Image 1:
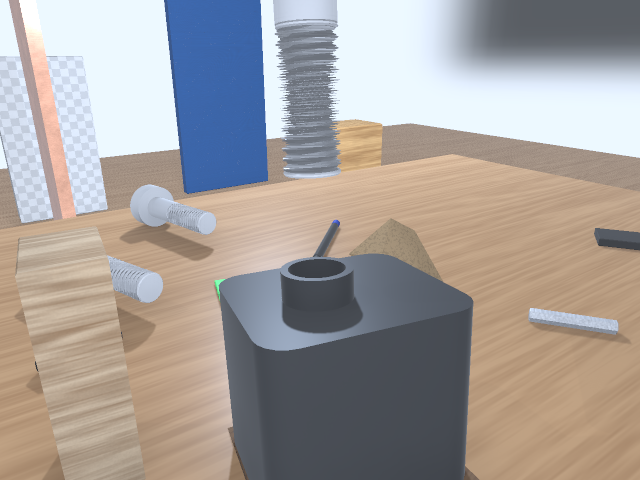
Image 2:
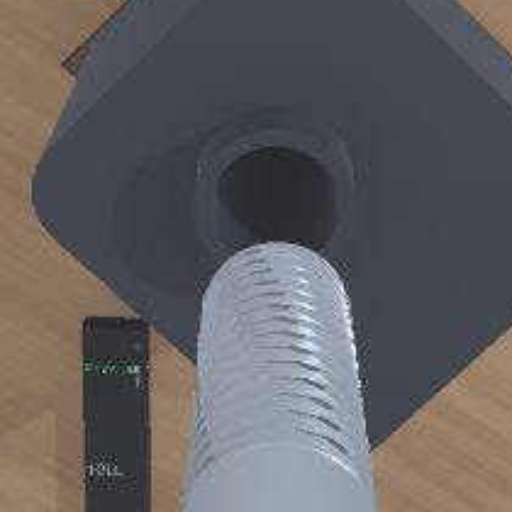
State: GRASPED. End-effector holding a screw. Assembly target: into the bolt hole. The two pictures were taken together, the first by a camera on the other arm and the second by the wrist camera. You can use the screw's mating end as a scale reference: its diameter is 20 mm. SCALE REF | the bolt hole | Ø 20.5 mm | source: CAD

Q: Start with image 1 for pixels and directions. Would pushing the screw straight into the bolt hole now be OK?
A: Yes. It's lined up and straight, so guide it straight in.
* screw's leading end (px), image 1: (312, 174)
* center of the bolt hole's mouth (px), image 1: (316, 268)
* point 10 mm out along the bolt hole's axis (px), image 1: (315, 240)
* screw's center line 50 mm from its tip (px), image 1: (305, 10)
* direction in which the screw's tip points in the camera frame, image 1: [0.04, 0.96, 0.28]
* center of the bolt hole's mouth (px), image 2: (275, 207)
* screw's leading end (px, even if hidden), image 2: (276, 308)
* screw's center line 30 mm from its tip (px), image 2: (278, 438)
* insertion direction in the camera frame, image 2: [-0.02, -0.20, 0.98]
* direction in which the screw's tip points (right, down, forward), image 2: [-0.02, -0.20, 0.98]
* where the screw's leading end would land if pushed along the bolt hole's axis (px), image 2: (275, 207)
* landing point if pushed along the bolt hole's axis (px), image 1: (316, 268)
